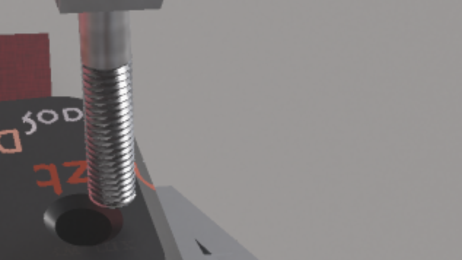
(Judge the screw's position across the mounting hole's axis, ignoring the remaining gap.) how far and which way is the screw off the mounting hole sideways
2.4 mm right
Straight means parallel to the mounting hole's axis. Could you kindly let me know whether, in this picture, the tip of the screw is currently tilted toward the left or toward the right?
The tip is tilted toward the right.
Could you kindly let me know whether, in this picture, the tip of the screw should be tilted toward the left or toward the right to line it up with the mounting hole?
The tip should be tilted toward the left.
